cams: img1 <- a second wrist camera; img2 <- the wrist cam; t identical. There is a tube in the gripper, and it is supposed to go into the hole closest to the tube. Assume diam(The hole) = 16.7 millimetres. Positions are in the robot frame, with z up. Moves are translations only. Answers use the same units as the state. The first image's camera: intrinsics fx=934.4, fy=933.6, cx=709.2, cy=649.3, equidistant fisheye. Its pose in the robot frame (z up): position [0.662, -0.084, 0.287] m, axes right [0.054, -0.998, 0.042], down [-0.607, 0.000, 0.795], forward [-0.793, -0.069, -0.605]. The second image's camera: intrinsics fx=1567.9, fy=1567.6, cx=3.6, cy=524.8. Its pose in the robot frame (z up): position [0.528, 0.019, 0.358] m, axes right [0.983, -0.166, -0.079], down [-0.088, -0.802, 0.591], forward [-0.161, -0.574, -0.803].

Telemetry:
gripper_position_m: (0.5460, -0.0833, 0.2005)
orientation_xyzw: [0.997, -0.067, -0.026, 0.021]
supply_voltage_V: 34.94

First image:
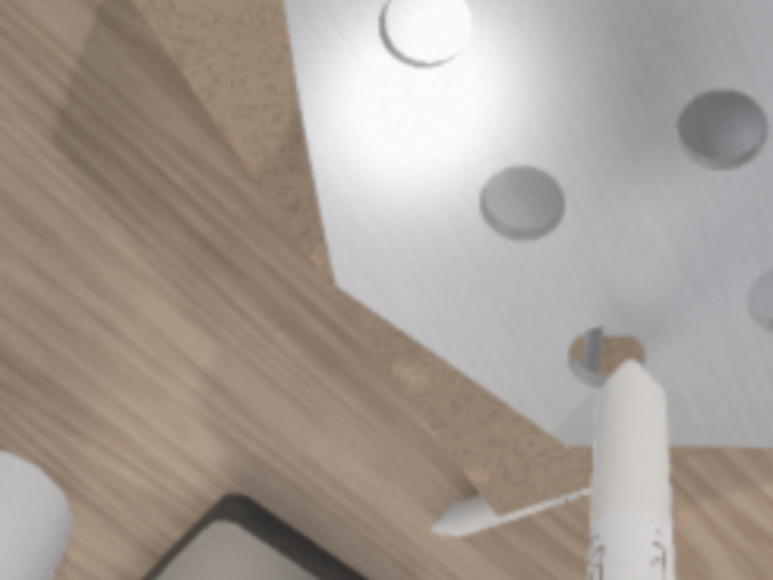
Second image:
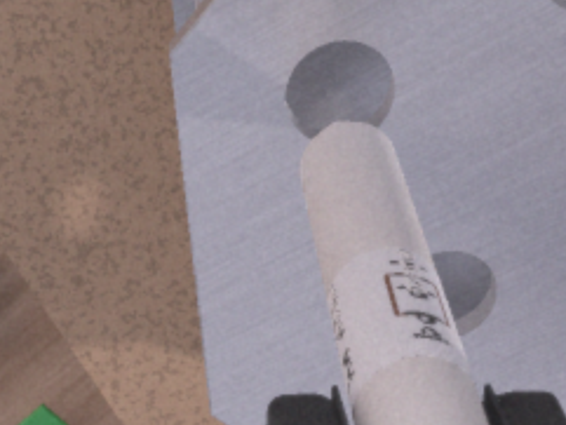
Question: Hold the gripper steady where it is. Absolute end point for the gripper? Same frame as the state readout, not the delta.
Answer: (0.5460, -0.0833, 0.2005)
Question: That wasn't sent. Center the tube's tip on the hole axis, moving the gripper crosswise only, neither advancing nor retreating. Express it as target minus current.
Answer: (0.0007, 0.0053, 0.0000)
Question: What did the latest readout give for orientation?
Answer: [0.997, -0.067, -0.026, 0.021]
